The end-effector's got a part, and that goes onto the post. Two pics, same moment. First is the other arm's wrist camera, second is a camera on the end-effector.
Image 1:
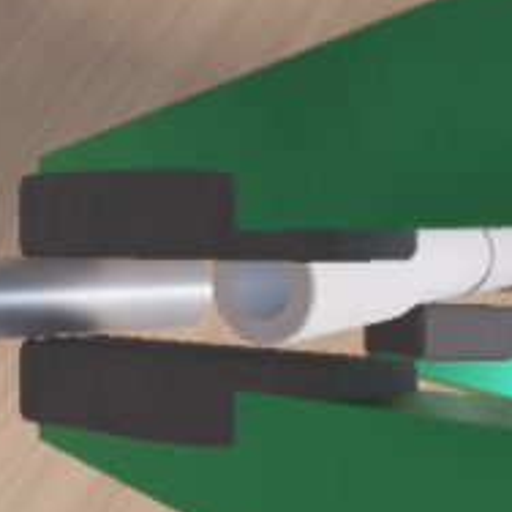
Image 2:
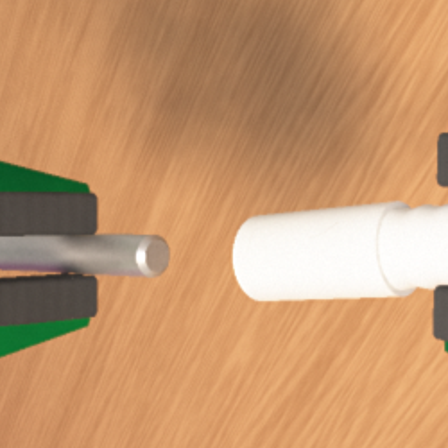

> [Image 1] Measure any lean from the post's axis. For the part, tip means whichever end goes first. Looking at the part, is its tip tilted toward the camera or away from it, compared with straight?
toward
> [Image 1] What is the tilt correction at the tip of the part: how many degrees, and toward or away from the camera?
2.1° away from the camera
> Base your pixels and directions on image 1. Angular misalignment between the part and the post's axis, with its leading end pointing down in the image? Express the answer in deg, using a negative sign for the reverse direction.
4.2
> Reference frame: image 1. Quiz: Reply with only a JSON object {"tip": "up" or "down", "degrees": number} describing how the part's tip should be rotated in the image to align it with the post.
{"tip": "up", "degrees": 4.2}
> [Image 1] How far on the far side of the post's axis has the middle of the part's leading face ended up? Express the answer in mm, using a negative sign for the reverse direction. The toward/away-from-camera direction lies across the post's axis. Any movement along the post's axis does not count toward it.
3.9
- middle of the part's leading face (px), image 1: (261, 286)
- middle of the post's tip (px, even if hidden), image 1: (188, 290)
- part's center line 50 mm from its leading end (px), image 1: (481, 248)
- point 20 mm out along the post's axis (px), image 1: (314, 285)
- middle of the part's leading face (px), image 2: (260, 258)
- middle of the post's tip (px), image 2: (157, 256)
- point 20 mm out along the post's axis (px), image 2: (258, 258)
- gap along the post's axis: 16.7 mm
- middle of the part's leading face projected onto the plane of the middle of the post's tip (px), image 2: (177, 255)
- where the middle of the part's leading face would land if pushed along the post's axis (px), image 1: (153, 291)
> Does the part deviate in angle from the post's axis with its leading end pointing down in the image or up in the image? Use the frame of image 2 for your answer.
down
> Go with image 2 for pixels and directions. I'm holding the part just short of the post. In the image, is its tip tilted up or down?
Down
